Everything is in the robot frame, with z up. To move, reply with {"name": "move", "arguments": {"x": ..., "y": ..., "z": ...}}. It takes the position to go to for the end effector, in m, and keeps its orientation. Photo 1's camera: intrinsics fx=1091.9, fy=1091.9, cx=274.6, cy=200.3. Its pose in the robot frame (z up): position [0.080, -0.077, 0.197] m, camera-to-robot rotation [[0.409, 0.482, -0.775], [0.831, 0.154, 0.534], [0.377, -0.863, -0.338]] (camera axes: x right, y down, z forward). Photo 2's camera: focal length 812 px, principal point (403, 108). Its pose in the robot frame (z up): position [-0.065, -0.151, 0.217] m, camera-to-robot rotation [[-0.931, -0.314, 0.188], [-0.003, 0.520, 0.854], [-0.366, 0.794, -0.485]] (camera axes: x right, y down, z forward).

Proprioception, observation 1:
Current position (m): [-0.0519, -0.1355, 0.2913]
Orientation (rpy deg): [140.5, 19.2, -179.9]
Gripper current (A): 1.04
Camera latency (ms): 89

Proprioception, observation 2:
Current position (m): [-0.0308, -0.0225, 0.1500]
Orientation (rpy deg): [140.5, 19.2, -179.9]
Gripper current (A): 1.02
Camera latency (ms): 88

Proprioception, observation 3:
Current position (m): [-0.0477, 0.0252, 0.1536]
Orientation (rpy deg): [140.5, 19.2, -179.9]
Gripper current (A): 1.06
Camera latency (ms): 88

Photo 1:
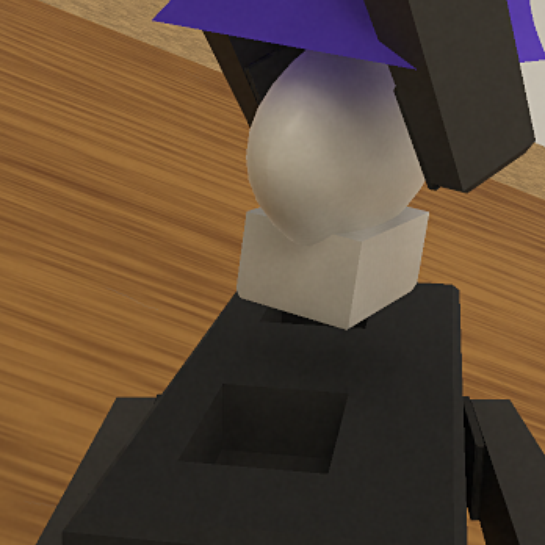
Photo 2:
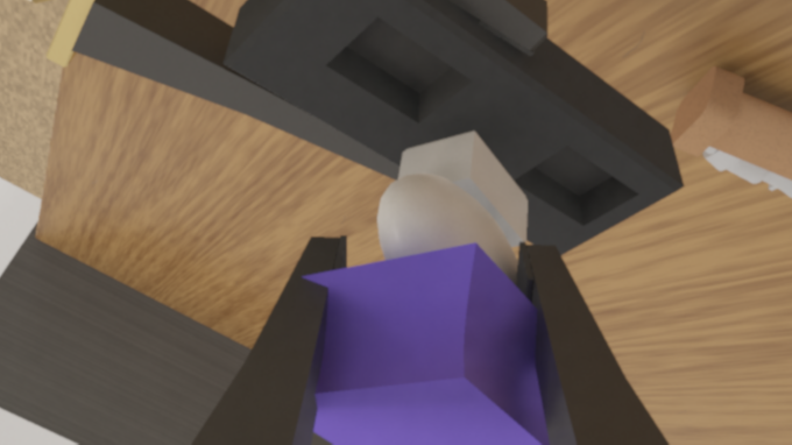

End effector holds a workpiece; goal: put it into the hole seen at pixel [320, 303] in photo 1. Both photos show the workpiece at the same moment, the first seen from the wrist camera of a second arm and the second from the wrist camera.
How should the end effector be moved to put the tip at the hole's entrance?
{"name": "move", "arguments": {"x": -0.0747, "y": 0.0465, "z": 0.1363}}

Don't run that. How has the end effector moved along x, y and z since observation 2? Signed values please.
[-0.0169, 0.0477, 0.0036]
